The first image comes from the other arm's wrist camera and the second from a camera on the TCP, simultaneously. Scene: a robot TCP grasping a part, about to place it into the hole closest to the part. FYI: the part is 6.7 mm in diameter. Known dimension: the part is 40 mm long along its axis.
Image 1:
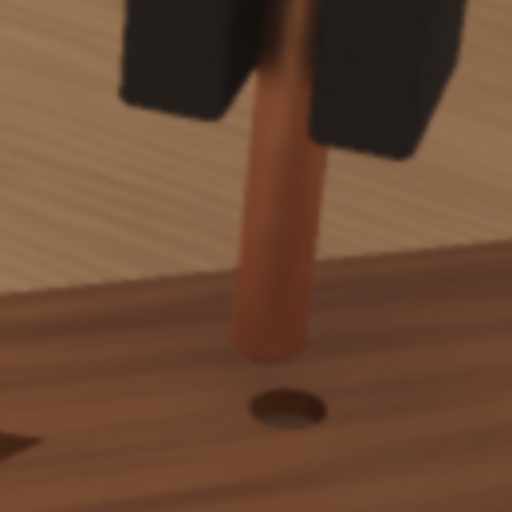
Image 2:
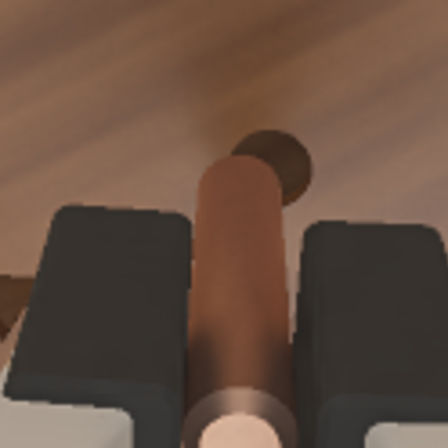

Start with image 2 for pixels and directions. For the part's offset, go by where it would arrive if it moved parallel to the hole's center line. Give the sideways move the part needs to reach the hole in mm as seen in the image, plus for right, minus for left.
+2.3 mm
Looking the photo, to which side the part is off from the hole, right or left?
Left
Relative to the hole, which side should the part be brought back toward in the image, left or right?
Right
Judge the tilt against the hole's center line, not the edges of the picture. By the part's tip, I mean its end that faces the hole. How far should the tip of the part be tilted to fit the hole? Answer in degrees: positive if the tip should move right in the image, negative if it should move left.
+3°
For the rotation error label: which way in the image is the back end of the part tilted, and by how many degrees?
Right, 3°
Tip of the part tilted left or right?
Left
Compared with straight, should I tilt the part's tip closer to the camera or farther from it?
Farther from the camera.
